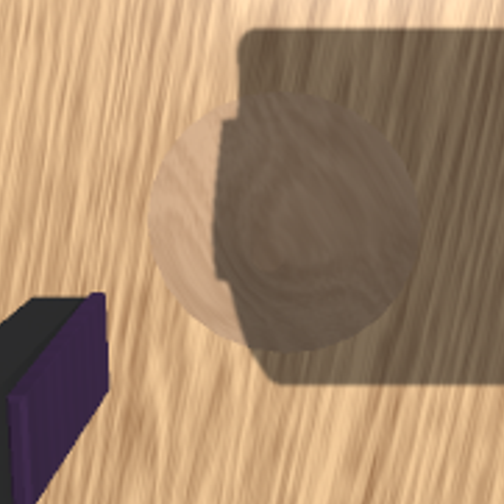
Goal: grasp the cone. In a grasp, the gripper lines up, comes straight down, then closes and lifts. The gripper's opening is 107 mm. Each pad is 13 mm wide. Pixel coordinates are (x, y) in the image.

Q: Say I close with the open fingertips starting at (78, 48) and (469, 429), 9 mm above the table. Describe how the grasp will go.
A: It slips out of the fingers as they lift.
